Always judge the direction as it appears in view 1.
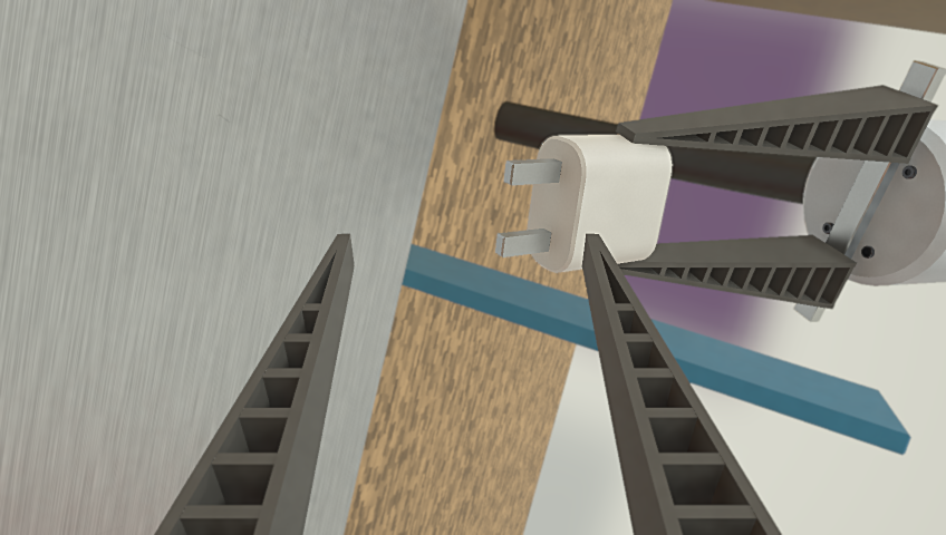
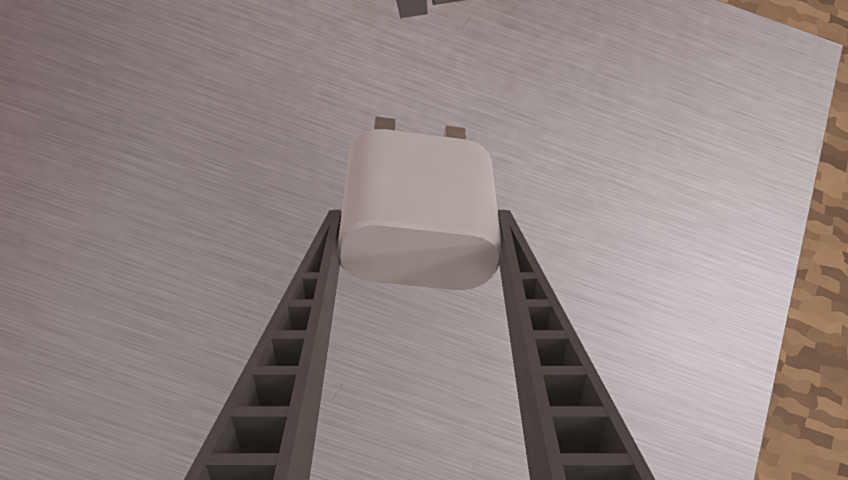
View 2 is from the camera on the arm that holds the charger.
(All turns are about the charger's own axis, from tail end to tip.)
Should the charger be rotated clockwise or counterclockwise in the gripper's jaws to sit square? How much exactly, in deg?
9 degrees clockwise
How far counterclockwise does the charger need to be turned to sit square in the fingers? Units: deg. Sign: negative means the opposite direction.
-9
